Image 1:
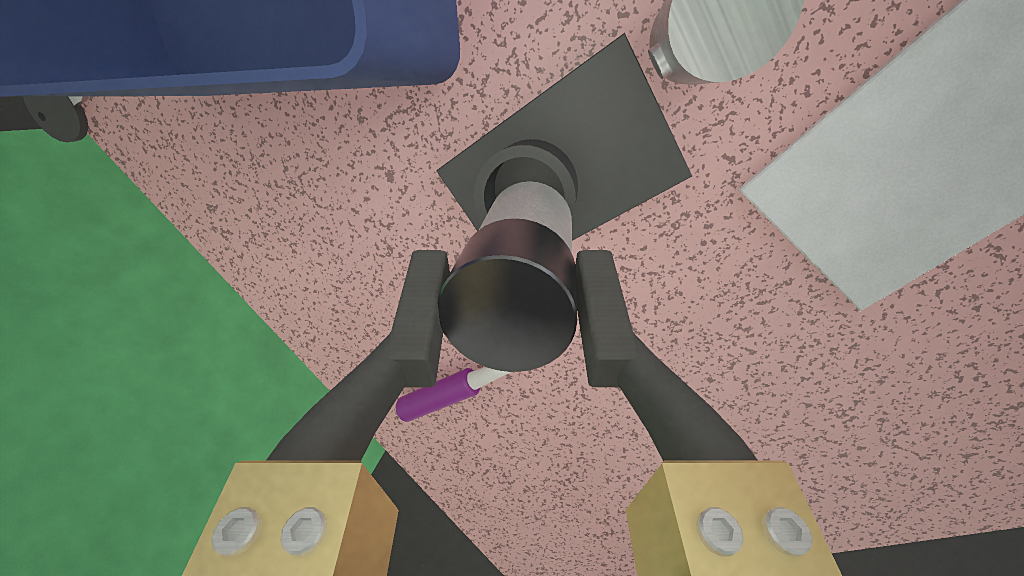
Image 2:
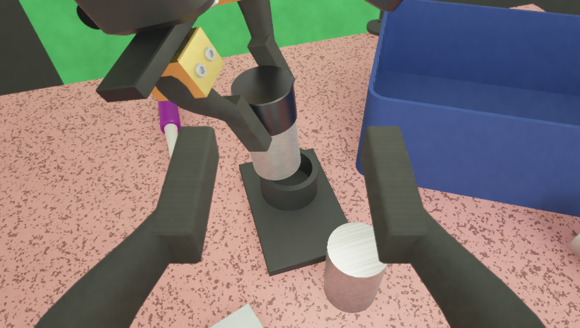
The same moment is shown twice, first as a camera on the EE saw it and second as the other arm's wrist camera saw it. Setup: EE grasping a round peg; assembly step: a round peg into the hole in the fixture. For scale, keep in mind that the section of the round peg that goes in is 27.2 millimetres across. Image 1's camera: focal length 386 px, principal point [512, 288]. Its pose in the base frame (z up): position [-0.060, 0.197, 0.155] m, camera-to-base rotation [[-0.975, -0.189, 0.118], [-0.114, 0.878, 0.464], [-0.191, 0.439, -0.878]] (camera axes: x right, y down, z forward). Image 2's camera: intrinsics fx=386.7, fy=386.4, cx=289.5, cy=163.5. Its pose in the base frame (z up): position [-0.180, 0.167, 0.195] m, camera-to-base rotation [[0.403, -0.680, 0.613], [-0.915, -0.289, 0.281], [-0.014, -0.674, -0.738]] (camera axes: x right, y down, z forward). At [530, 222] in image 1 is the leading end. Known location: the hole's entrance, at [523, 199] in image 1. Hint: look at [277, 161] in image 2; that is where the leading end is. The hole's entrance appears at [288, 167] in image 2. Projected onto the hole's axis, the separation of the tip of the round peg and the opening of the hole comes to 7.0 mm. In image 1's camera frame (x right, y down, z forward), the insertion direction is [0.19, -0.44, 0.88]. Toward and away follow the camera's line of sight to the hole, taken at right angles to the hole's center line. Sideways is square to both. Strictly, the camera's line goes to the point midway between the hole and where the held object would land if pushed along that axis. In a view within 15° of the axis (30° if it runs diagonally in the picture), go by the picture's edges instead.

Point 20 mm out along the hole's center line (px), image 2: [288, 143]
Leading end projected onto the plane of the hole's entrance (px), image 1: [533, 216]

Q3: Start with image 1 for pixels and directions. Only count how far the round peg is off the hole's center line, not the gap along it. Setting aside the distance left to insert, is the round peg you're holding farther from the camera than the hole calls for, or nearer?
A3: Farther
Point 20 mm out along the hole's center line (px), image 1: [512, 216]

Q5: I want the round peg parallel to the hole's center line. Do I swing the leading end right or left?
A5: Right

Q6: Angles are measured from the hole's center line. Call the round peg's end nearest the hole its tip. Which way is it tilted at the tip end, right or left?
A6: left
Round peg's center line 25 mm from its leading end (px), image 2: [271, 130]
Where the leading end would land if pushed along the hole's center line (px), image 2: [277, 169]
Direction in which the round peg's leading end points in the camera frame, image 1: [0.13, -0.51, 0.85]

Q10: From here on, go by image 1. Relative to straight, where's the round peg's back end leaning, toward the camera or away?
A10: It's leaning away from the camera.
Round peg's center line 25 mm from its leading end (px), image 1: [521, 255]
